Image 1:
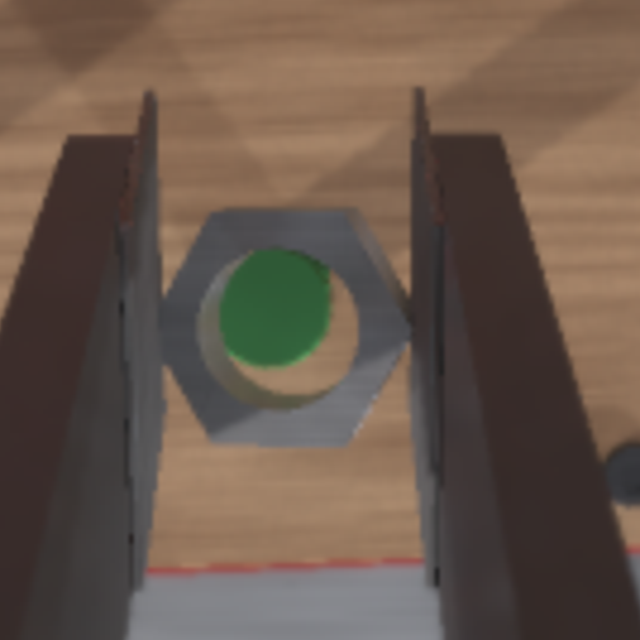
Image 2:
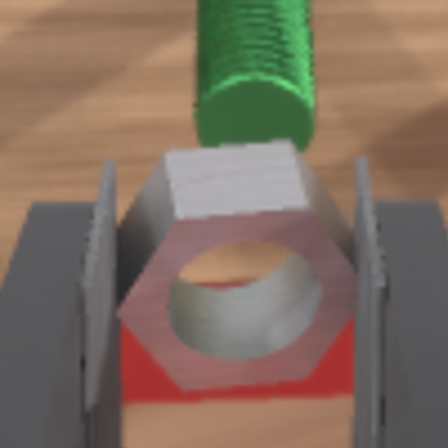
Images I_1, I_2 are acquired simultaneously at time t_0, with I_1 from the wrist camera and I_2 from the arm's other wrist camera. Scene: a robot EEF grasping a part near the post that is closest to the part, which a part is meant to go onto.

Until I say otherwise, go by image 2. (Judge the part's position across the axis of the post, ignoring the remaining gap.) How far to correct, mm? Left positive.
-1.7 mm
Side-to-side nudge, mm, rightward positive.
1.7 mm
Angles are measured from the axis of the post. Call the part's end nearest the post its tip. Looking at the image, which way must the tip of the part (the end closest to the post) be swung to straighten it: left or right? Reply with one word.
right
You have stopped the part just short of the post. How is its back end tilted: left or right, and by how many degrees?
Right, 8°
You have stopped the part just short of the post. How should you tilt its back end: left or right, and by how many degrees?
Left, 8°
